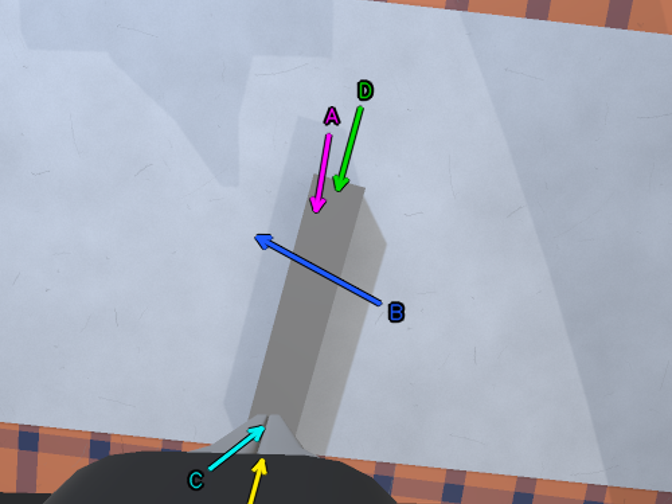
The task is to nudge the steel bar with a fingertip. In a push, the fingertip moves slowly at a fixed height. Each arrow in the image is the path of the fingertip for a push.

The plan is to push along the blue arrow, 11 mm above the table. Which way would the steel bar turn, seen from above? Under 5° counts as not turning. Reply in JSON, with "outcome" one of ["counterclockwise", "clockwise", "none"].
{"outcome": "counterclockwise"}
